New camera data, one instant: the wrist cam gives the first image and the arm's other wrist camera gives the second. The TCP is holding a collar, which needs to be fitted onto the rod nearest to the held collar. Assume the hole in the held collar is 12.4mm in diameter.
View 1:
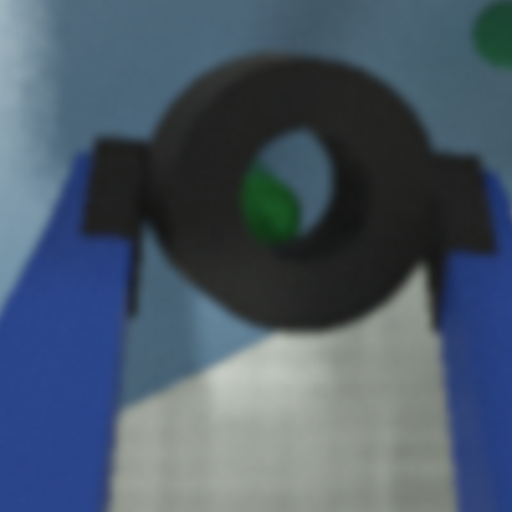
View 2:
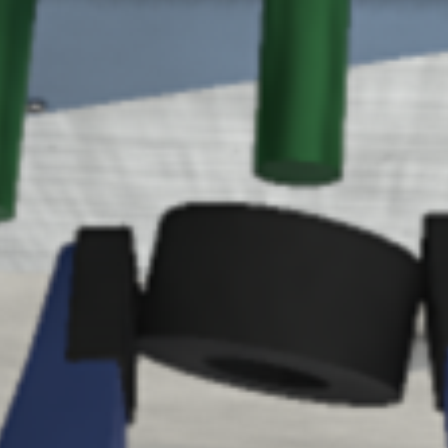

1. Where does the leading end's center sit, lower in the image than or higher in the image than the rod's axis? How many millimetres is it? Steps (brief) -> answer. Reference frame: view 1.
Leading end at (271, 182), rod at (261, 217)
Gap along the axis ≈ 5.8 mm
Pushed straight on, it lands at (264, 176)
Its miss has a component of 41.5 px toward the top of the picture
Scale that way ≈ 9.56 px/mm
Offset = 41.5 / 9.56 = 4.3 mm
Answer: 4.3 mm higher
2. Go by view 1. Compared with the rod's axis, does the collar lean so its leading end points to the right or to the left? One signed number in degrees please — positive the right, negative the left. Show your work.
Leading end at (271, 182)
10 mm back along its center line: (299, 193)
If it were straight, that would be at (284, 193)
The difference has a component of 15.5 px to the right
At about 10.56 px/mm, that's 15.5 / 10.56 = 1.5 mm
Its back end leans asin(1.5 / 10) = 9° that way, so its leading end points to the left
Answer: -9
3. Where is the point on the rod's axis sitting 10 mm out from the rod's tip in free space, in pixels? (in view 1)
(272, 230)
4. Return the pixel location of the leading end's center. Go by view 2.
(293, 244)
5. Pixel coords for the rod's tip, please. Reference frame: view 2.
(297, 174)
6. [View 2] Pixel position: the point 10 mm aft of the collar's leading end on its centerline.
(272, 344)
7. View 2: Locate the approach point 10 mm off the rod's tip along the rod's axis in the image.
(292, 276)
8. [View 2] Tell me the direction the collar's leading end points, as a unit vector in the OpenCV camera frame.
[0.19, -0.94, 0.26]
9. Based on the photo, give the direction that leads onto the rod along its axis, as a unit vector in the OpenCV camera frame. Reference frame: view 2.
[0.05, -0.96, 0.27]
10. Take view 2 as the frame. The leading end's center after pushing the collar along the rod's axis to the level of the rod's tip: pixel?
(296, 187)
